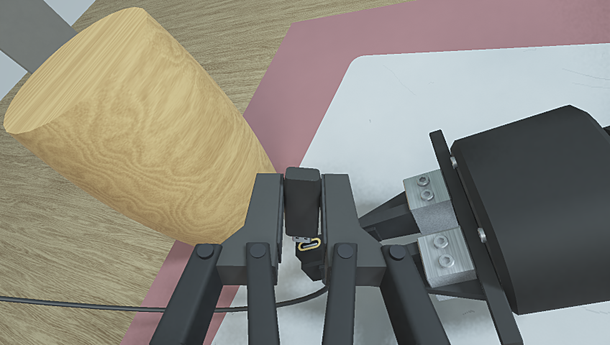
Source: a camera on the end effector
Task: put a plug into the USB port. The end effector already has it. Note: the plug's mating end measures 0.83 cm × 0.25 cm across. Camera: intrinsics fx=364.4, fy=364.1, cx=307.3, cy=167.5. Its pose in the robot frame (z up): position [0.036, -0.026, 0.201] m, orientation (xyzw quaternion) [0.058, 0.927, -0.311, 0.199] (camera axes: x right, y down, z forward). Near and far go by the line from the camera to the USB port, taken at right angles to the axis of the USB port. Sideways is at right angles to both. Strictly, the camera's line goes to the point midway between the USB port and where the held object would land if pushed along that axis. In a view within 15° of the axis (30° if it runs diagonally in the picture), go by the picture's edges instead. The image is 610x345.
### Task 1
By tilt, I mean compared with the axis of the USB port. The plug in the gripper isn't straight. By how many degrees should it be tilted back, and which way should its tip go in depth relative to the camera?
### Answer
15°, tip toward the camera
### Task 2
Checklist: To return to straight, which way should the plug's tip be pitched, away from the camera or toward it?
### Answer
The tip should be pitched 15° toward the camera.
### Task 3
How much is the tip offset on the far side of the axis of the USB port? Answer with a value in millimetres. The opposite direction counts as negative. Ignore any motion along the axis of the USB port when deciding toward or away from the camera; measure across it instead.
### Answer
-1
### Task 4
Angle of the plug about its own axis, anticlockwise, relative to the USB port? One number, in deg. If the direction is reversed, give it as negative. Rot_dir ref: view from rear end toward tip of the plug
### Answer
-5
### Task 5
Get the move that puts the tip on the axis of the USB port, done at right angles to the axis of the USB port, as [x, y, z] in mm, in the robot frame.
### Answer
[-0.7, -1.2, -0.1]
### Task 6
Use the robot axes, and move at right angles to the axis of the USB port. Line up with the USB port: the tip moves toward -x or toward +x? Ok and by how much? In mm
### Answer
1 mm -x
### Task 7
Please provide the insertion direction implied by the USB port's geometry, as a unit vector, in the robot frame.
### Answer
[-0.01, 0.10, -1.00]
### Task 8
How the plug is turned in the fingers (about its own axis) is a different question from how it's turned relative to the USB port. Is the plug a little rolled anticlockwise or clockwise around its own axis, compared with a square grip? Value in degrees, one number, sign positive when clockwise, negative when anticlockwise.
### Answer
5
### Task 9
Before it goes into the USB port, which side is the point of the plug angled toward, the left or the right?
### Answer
It's angled toward the left.
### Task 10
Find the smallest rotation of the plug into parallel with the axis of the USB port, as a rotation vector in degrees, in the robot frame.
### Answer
[-1, 25, 2]
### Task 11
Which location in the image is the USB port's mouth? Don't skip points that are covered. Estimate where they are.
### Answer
(309, 244)
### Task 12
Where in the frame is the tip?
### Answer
(301, 240)
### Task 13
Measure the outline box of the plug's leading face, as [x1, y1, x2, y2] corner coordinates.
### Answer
[292, 237, 311, 243]
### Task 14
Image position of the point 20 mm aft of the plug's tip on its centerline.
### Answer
(302, 212)
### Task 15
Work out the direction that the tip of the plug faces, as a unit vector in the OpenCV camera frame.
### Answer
[-0.02, 0.68, 0.73]
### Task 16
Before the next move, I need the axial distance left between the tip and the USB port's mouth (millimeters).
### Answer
6
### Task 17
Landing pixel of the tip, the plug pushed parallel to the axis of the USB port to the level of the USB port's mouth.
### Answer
(307, 247)
